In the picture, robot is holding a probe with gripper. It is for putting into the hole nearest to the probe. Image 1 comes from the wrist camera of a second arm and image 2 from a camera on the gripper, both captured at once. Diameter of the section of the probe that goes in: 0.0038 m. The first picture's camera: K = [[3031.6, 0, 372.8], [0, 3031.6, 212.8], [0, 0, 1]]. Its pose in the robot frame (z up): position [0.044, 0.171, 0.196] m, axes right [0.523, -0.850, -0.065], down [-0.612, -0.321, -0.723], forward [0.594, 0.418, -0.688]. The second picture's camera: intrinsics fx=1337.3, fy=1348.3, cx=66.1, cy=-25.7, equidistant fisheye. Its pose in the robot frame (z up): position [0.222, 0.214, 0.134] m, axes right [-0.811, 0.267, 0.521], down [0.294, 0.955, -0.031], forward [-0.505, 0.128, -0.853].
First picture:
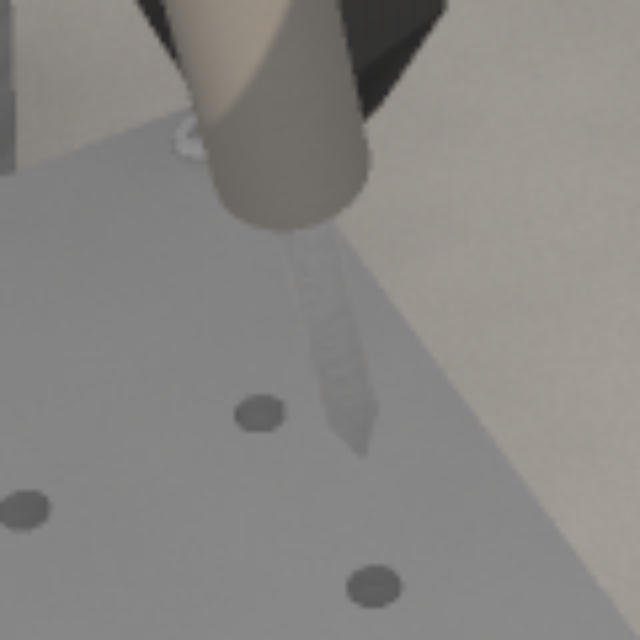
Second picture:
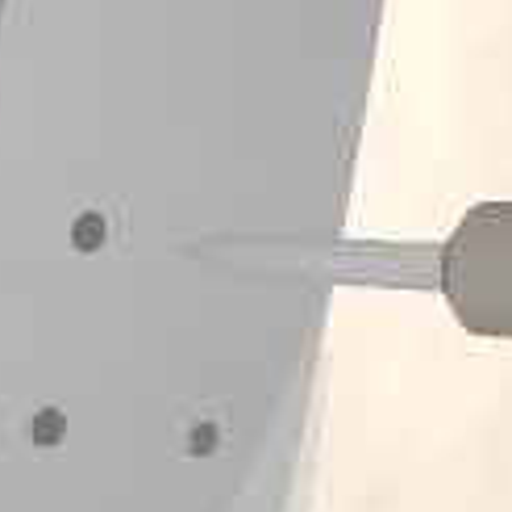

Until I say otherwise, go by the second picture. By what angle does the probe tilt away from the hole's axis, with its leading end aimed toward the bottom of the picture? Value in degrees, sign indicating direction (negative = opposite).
6
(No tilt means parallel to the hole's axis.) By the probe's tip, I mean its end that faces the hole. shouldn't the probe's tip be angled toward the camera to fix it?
no
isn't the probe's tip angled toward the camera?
yes
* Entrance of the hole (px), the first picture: [374, 586]
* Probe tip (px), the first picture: [362, 455]
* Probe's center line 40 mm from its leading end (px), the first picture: [274, 95]
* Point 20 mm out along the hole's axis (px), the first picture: [355, 403]
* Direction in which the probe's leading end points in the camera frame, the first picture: [0.13, 0.61, 0.78]
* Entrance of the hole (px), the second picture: [88, 232]
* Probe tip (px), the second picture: [175, 251]
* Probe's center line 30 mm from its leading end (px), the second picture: [452, 267]
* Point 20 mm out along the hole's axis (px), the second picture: [210, 261]
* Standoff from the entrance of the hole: 14.7 mm
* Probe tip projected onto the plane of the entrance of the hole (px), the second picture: [88, 230]
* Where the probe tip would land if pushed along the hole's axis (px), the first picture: [375, 587]
